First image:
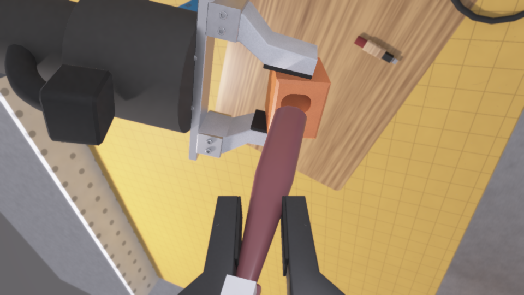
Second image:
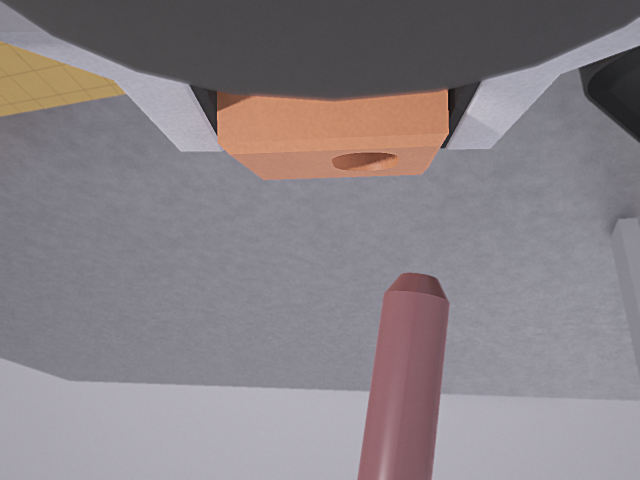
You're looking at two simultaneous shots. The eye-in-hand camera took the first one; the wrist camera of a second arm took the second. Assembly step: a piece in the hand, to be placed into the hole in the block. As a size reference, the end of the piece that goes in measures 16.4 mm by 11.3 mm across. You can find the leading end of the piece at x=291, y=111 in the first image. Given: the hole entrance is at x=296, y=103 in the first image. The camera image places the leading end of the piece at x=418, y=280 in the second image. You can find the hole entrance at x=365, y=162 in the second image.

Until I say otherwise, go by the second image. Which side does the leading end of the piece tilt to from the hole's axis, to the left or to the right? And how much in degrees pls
9° right
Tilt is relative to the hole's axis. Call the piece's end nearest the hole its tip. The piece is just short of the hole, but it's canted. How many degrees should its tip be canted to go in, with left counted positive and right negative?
+9°
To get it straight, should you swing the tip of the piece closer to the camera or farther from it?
closer
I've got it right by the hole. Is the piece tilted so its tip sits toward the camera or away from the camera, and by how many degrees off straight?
Tip away from the camera, 16°
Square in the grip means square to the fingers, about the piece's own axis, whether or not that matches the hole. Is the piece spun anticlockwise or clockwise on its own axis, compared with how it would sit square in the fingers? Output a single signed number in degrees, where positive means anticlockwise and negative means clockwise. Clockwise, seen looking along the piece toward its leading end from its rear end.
0
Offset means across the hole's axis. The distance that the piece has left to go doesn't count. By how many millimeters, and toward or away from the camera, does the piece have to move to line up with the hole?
6.5 mm away from the camera.
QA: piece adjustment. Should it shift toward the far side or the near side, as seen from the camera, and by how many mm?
Far side, 6.5 mm
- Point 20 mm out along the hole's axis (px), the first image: x=301, y=123
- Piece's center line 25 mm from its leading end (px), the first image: x=282, y=146
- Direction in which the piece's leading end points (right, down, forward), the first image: [0.24, -0.71, 0.66]
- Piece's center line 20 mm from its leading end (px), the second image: x=404, y=396
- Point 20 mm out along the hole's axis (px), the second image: x=367, y=264
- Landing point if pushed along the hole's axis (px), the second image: x=415, y=153
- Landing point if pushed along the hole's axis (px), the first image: x=287, y=89
